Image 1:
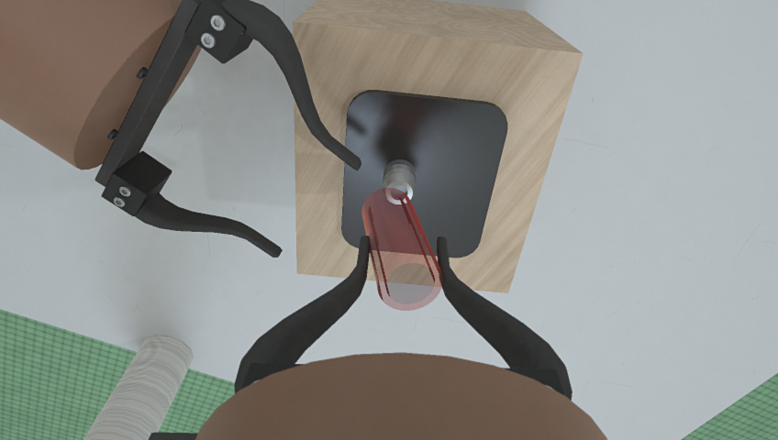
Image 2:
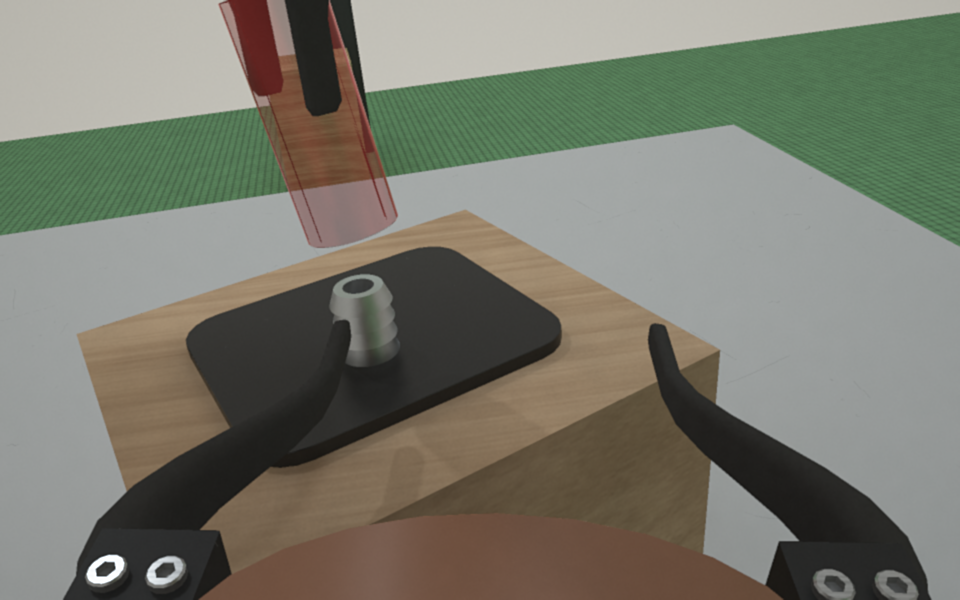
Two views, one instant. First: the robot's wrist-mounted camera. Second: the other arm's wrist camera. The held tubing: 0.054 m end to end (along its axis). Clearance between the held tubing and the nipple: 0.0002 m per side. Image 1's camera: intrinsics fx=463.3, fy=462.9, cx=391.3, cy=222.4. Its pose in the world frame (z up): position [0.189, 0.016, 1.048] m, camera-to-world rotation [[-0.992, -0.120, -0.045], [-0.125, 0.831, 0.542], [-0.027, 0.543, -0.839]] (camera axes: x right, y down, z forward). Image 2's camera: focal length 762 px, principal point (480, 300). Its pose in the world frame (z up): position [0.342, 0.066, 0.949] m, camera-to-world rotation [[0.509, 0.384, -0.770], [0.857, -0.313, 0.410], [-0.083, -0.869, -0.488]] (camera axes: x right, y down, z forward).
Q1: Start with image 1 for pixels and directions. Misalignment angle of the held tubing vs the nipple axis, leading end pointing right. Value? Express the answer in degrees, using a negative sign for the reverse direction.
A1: -10.0

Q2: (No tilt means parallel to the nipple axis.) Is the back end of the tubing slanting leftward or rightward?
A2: It slants rightward.

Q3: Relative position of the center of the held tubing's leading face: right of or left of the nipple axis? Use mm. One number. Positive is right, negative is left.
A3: -4.9

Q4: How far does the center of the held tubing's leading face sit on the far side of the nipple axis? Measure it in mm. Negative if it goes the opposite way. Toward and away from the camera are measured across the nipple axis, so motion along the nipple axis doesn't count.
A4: -0.6

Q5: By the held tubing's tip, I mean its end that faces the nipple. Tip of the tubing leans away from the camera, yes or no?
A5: Yes
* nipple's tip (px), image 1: (399, 193)
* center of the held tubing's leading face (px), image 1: (387, 211)
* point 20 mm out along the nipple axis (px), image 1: (398, 216)
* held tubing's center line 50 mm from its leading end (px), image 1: (408, 277)
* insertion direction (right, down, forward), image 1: [0.03, -0.54, 0.84]
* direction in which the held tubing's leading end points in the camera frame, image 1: [-0.15, -0.47, 0.87]
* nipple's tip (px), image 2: (358, 286)
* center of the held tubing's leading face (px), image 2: (353, 229)
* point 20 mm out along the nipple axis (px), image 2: (344, 212)
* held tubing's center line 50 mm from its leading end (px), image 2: (276, 8)
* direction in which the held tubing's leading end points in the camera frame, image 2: [0.25, 0.88, 0.39]
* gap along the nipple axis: 17.4 mm
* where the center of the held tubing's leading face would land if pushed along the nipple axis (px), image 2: (365, 293)
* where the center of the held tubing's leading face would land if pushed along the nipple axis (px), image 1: (388, 191)

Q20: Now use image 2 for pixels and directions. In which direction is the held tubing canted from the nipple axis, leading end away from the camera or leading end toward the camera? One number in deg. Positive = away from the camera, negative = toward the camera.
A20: -7.2
